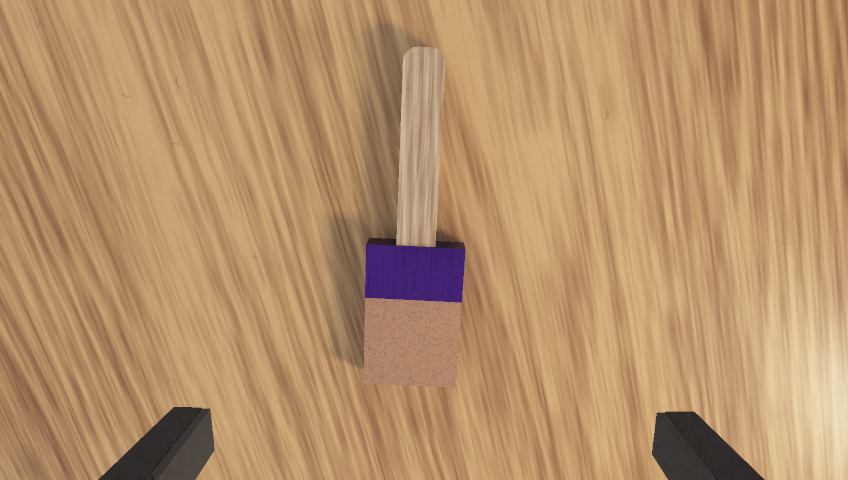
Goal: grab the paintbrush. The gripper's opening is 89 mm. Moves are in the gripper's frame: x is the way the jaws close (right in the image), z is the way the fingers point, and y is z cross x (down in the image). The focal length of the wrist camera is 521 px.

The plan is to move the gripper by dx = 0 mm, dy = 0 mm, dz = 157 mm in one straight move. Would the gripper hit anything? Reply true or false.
true

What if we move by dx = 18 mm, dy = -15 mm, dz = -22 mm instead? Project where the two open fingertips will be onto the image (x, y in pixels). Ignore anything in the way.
[258, 430] and [838, 435]
